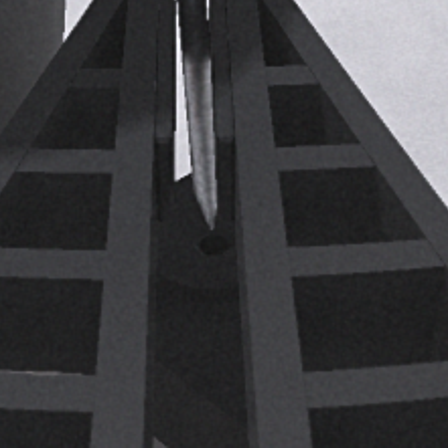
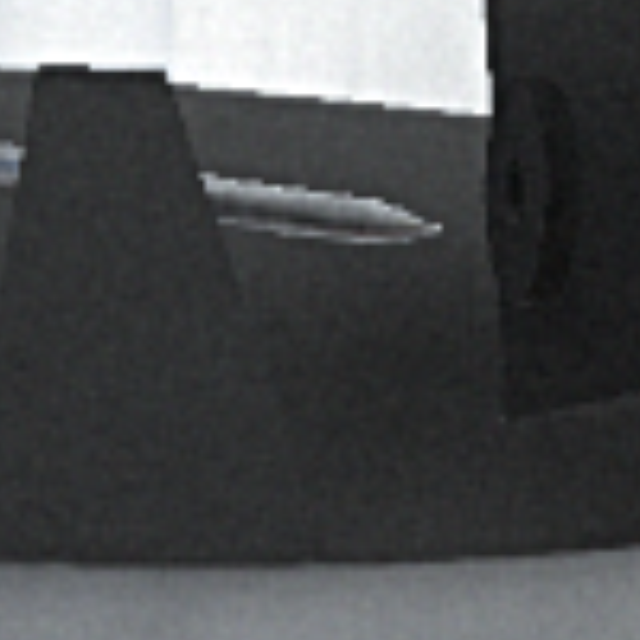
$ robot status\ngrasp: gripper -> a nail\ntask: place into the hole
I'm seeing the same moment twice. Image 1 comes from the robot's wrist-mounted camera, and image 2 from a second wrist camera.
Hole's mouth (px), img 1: [213, 241]
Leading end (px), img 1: [211, 229]
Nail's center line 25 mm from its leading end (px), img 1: [194, 30]
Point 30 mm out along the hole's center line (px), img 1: [212, 49]
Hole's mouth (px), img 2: [513, 190]
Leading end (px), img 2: [440, 230]
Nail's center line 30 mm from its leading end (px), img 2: [65, 176]
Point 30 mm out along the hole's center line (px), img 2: [126, 191]
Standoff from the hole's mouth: 7 mm
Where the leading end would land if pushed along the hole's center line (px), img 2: [527, 228]
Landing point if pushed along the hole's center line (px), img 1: [211, 267]
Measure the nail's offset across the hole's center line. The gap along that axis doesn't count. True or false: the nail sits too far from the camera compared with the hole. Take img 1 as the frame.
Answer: False
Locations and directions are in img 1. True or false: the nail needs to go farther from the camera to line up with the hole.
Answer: True
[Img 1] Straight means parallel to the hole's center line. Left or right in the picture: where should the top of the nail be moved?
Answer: Right
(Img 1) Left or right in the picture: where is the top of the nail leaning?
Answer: Left
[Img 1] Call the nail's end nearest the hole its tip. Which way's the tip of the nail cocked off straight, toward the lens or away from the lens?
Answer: Toward
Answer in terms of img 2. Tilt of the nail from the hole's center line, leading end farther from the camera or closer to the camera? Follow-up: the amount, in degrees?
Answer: Closer, 20°
